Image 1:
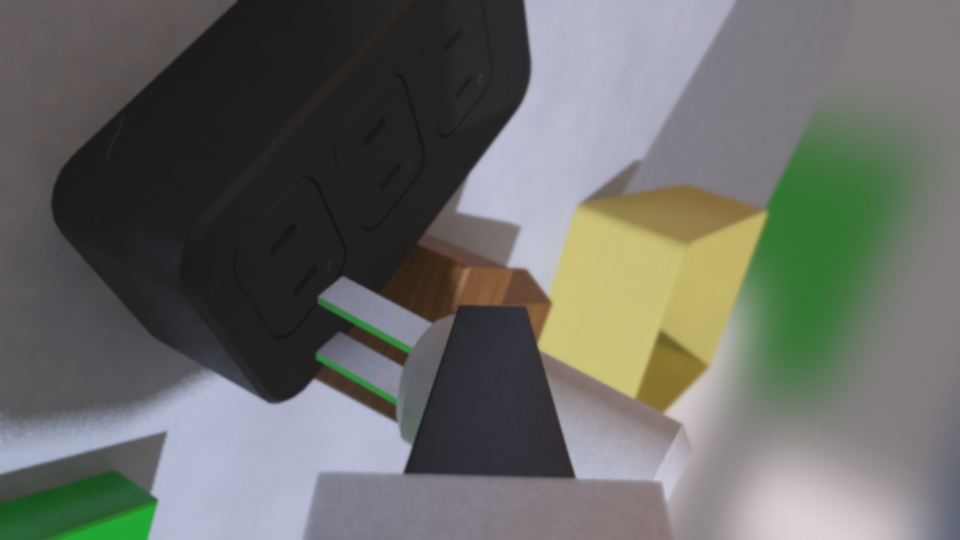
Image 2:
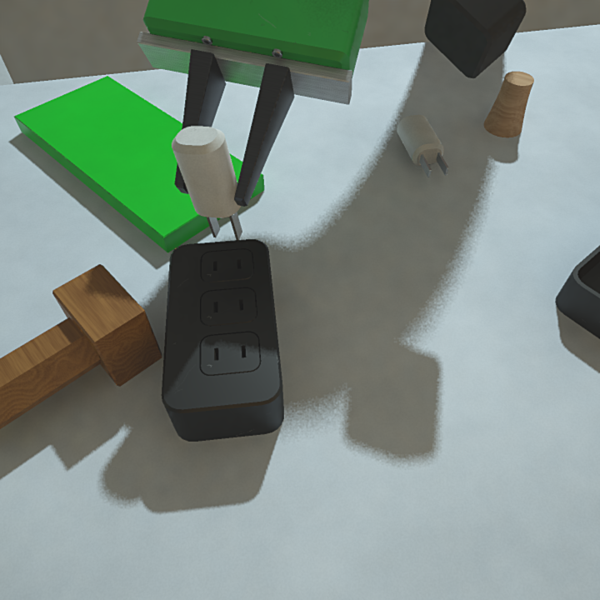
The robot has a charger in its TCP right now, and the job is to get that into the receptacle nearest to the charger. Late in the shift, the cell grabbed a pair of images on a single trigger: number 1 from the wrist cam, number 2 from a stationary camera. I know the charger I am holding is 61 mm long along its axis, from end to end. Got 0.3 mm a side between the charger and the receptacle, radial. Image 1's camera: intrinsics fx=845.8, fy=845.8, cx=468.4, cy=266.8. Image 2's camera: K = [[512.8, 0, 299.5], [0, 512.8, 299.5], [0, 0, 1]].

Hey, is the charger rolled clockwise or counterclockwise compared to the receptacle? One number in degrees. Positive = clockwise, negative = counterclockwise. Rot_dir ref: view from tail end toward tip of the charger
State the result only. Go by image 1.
+21

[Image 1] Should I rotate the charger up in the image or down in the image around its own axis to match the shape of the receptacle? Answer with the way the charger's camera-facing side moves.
Down

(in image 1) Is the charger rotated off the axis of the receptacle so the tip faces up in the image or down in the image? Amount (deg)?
Up, 3°

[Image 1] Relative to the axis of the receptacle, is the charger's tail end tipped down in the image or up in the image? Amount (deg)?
Down, 3°

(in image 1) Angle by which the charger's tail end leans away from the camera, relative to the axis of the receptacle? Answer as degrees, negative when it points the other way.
+6

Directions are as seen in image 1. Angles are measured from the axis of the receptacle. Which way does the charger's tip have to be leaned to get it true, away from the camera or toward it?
Away

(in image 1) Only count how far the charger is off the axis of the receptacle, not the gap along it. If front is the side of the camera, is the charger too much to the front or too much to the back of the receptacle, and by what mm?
Too much to the front, 5.1 mm.

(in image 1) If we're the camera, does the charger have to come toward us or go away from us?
away from us
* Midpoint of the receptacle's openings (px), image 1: [294, 260]
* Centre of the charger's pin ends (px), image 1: [327, 317]
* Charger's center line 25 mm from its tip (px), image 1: [455, 387]
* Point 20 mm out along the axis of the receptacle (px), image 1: [383, 302]
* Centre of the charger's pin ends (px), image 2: [228, 235]
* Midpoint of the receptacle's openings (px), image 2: [227, 265]
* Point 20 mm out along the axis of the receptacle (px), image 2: [222, 238]
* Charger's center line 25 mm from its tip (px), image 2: [216, 198]
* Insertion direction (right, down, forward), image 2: [0.00, 0.62, 0.79]
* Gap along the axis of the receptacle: 14.5 mm
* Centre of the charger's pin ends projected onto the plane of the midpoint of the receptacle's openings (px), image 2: [231, 254]
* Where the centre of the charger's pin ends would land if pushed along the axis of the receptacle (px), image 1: [262, 285]

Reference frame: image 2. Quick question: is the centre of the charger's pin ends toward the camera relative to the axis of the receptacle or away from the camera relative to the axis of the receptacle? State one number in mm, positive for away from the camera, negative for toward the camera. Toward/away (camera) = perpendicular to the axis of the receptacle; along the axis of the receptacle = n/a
+7.5

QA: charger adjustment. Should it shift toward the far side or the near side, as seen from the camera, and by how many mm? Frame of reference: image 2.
Near side, 7.5 mm
